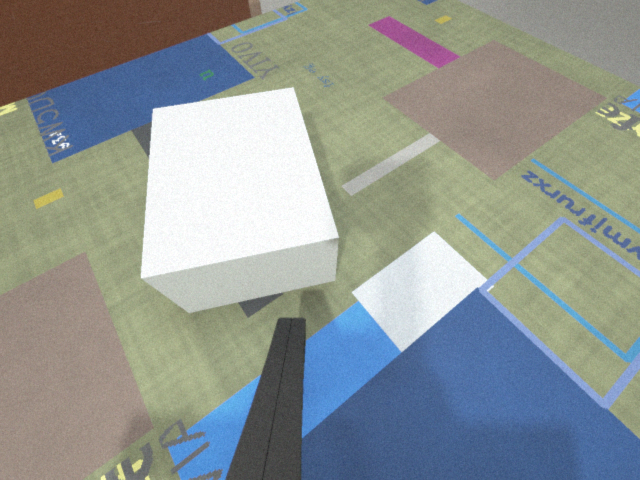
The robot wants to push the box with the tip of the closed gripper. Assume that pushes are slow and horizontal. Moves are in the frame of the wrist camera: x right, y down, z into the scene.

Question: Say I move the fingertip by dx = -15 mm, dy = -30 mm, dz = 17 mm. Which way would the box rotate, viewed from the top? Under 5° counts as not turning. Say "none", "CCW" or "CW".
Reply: none

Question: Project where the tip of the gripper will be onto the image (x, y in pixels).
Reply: [255, 229]

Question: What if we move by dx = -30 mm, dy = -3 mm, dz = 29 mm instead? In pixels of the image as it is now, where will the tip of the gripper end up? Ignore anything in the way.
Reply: [225, 296]

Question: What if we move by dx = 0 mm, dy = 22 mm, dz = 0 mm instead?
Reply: [292, 396]

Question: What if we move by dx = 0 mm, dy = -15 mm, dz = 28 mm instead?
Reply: [299, 267]

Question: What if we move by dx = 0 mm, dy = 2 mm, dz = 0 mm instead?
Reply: [292, 330]
